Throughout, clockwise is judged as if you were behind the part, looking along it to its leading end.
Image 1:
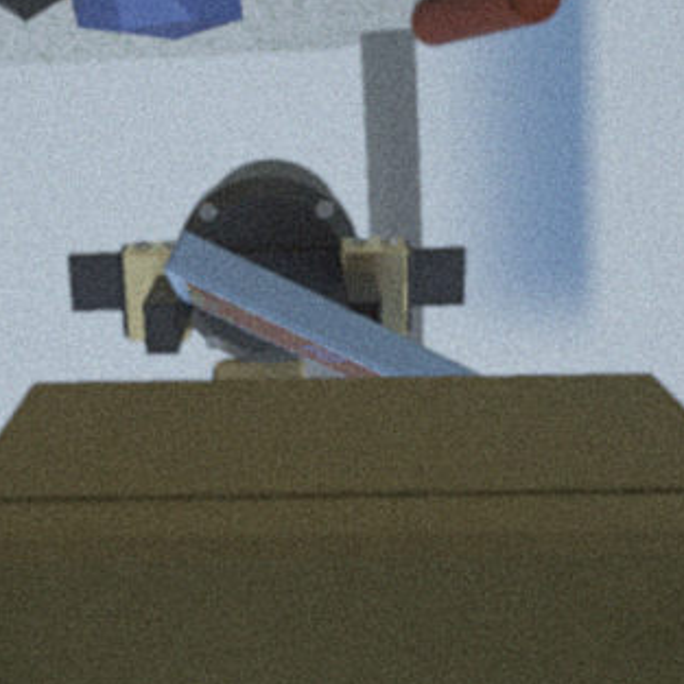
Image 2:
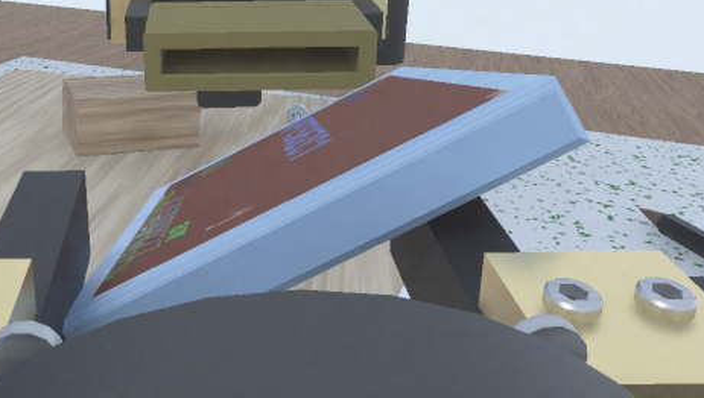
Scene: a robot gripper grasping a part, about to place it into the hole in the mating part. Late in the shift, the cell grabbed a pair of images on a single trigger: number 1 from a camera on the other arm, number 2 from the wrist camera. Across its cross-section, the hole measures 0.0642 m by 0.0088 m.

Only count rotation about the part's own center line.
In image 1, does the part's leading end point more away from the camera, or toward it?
toward

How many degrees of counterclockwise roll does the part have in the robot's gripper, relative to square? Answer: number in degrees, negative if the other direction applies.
26
